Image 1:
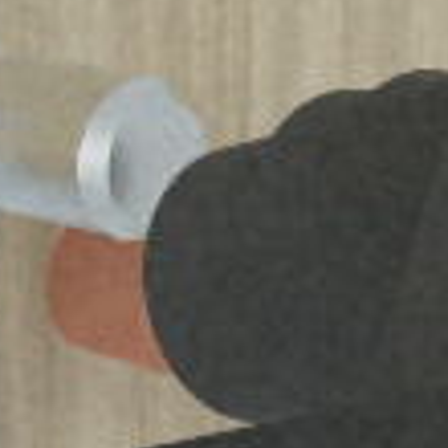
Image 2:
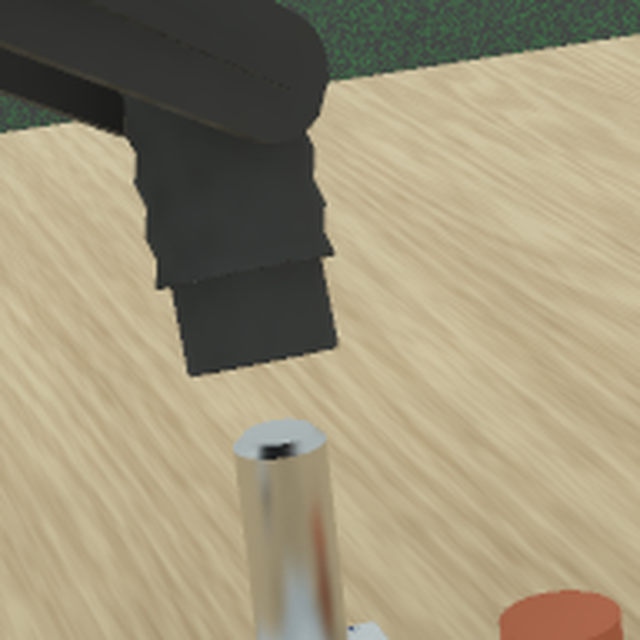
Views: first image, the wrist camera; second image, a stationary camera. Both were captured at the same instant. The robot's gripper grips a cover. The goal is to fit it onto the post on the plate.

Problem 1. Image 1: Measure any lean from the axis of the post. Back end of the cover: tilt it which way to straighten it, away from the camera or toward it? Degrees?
Away from the camera, 7°
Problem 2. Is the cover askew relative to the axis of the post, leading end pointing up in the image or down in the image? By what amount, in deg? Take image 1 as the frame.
17° down
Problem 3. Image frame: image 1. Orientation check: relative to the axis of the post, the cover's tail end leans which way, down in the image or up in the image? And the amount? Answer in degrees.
17° up
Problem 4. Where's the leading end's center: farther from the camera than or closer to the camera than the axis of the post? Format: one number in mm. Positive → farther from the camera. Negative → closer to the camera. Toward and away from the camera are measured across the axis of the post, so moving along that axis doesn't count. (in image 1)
0
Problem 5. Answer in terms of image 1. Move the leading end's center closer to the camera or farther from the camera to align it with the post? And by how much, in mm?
0 mm
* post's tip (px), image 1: [158, 162]
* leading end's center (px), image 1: [252, 283]
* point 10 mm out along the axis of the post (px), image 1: [228, 178]
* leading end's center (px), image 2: [264, 362]
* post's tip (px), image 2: [278, 431]
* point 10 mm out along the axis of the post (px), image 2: [272, 380]
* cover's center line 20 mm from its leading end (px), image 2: [242, 251]
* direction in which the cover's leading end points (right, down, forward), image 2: [0.20, 0.98, 0.00]
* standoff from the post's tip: 17 mm
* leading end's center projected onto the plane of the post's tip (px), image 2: [274, 450]
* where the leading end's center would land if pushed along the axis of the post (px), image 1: [132, 252]
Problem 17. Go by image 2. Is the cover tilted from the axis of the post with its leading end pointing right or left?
right
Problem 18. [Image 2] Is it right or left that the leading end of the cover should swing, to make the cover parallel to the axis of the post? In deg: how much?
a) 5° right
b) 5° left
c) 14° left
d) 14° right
b
